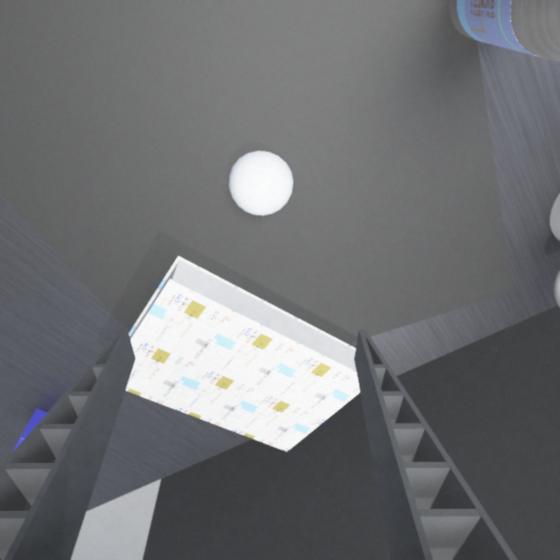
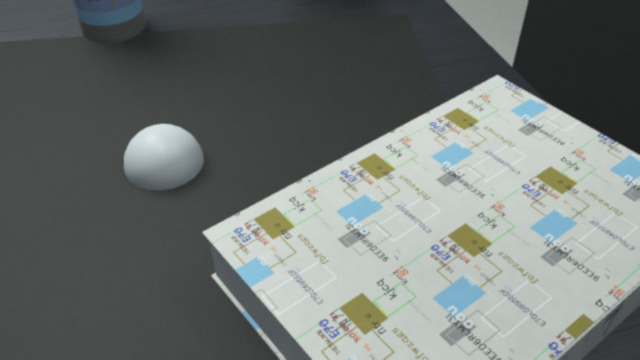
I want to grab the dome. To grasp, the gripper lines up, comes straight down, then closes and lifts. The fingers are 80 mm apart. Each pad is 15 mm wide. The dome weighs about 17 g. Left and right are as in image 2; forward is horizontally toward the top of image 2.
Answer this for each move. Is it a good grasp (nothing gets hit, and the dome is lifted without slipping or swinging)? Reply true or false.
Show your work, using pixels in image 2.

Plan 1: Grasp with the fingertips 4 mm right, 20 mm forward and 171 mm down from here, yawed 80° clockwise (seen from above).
Open fingertips: (91, 119) and (214, 130)
Their height above the table: 11 mm
Way in: clear.
The fingers overlap it by 7 mm from their tips.
They meet a corner or a slope.
That's too steep for friction to hold.
Answer: false
